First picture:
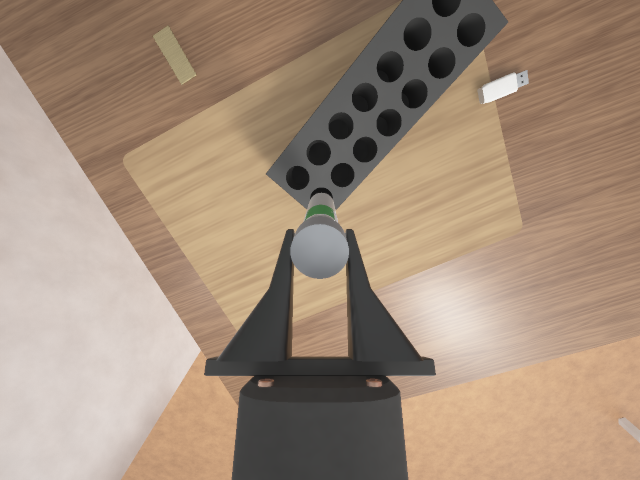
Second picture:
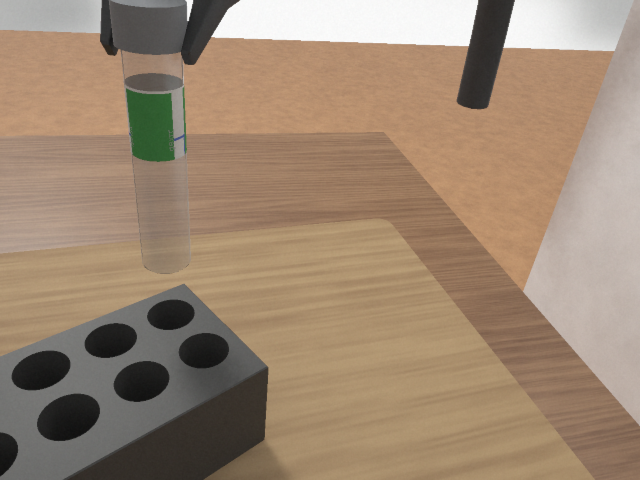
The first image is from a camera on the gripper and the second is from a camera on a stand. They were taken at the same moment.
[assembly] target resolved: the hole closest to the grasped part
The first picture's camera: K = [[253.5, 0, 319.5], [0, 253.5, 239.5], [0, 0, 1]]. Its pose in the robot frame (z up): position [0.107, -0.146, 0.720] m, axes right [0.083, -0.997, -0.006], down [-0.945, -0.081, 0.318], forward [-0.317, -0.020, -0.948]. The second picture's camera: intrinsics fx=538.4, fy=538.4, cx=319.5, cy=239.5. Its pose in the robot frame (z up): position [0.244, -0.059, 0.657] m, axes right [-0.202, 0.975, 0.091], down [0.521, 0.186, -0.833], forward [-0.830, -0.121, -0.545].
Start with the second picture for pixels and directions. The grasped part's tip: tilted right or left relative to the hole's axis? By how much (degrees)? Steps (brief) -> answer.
Tip at (166, 261)
50 mm back along its center line: (159, 155)
If it were straight, that would be at (158, 154)
The difference has a component of 0.9 px right
At about 2.73 px/mm, that's 0.9 / 2.73 = 0.3 mm
Its back end leans asin(0.3 / 50) = 0° that way
Answer: 0°
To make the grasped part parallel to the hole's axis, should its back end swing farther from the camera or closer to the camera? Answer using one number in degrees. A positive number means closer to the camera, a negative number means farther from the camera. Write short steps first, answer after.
Tip at (166, 261)
50 mm back along its center line: (159, 155)
If it were straight, that would be at (158, 154)
The difference has a component of 0.1 px closer to the camera
At about 1.11 px/mm, that's 0.1 / 1.11 = 0.1 mm
Its back end leans asin(0.1 / 50) = 0° that way
Answer: 0
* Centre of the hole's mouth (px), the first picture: (321, 199)
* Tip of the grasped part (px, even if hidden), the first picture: (321, 205)
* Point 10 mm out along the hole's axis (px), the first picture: (321, 200)
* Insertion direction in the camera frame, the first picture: [0.01, -0.32, 0.95]
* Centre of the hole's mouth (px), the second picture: (171, 314)
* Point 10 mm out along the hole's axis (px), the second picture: (169, 297)
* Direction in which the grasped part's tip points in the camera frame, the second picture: [-0.10, 0.83, 0.55]
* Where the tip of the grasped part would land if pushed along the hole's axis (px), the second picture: (171, 314)
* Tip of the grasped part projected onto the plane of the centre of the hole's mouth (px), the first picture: (321, 199)
